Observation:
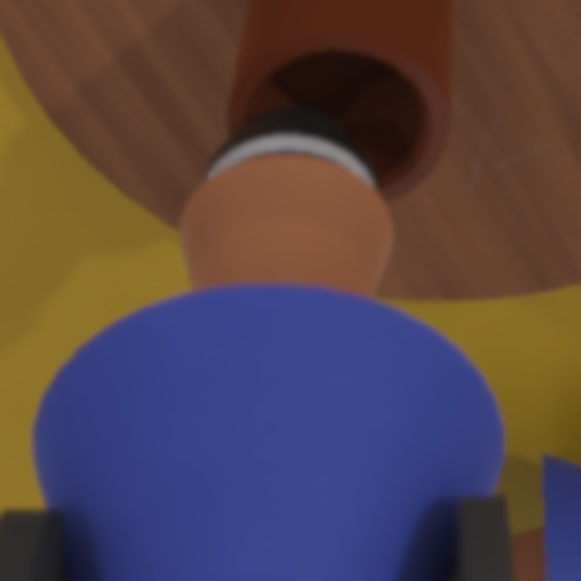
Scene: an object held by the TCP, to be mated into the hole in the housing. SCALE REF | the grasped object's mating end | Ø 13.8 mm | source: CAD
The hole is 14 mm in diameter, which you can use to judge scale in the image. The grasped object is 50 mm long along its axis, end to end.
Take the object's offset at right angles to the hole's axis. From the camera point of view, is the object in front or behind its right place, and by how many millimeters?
Behind, 2.5 mm
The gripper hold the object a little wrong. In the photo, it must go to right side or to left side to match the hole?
Right side
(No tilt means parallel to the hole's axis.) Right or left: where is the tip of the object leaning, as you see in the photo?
left
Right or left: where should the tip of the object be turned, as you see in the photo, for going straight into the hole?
right
